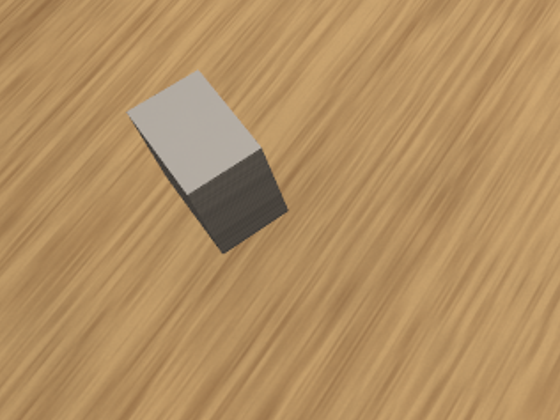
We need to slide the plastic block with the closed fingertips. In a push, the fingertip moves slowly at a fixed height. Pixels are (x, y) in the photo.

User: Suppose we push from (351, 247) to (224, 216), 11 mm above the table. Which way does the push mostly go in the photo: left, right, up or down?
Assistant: left

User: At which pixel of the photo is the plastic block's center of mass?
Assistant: (210, 163)

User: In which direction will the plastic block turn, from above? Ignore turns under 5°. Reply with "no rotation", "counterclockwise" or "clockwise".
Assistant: clockwise
